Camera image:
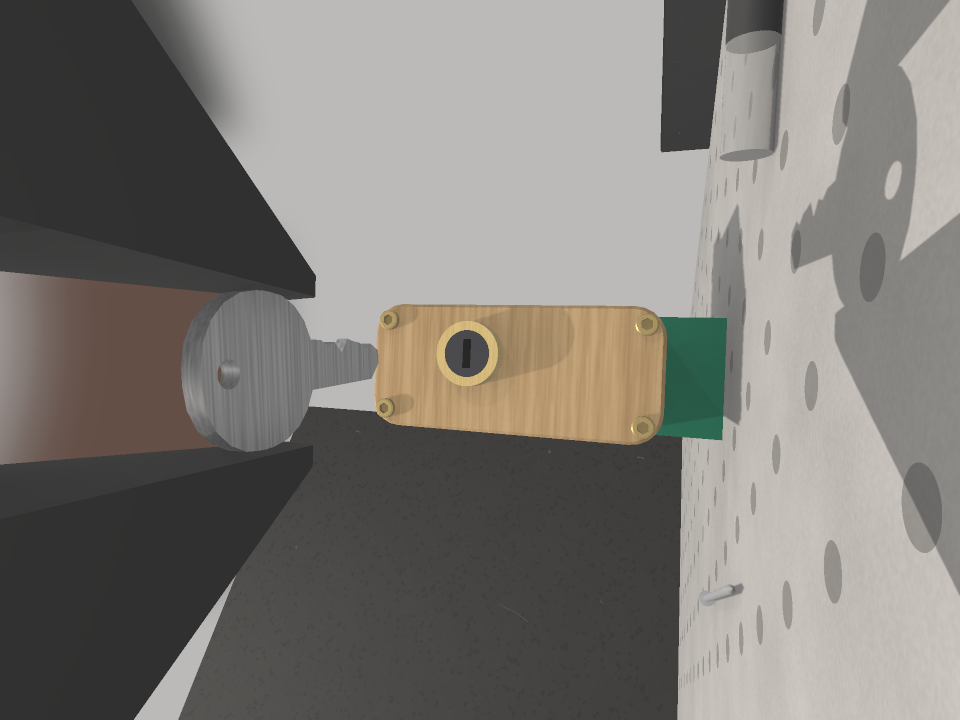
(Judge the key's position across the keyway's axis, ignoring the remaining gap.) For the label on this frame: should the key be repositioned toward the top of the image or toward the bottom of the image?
Top
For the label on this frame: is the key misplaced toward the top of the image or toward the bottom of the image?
Bottom
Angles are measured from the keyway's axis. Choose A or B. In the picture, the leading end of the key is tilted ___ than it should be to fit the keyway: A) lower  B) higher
B
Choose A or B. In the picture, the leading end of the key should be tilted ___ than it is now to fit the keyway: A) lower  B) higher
A
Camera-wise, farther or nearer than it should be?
Nearer
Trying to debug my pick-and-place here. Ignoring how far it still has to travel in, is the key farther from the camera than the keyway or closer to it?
Closer
